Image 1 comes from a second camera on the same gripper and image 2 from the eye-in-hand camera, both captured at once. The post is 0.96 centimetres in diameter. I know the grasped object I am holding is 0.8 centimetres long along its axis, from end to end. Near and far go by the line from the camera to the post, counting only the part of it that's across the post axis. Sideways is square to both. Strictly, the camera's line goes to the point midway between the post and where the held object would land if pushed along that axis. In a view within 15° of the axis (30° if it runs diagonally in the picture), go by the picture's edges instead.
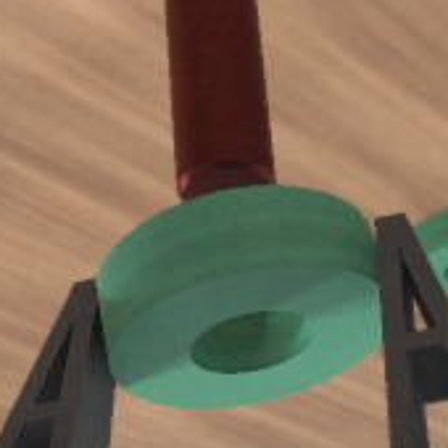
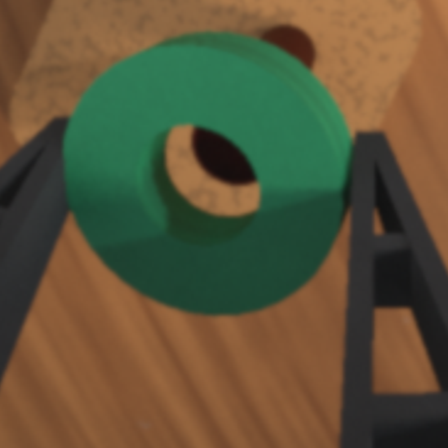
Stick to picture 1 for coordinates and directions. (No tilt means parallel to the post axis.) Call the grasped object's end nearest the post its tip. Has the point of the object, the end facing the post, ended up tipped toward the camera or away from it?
Away from it
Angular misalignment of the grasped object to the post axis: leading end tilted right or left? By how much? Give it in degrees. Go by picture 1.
7° left
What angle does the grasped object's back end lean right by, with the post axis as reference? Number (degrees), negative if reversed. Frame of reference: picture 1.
7
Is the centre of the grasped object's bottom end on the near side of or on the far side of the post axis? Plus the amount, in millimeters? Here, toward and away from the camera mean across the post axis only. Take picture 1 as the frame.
0.6 mm to the far side
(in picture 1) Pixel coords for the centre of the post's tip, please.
[227, 193]
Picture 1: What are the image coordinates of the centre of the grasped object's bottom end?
[235, 265]
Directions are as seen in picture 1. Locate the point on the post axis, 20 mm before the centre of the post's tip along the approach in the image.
[243, 384]
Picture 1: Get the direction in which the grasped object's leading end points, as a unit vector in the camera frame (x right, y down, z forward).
[-0.19, -0.86, 0.48]
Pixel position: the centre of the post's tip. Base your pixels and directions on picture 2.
[234, 145]
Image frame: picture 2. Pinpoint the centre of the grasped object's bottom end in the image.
[222, 160]
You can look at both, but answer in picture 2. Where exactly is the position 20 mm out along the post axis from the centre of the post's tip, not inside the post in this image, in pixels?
[199, 208]
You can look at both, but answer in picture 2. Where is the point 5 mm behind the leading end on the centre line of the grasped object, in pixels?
[206, 175]
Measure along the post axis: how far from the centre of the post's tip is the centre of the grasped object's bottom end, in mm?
7.6 mm
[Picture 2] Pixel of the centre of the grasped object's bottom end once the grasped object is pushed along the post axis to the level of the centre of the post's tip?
[234, 140]
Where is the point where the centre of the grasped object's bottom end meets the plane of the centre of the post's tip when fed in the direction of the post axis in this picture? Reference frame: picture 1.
[229, 196]
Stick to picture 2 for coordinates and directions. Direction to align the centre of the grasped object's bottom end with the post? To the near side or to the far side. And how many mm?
0.5 mm to the far side
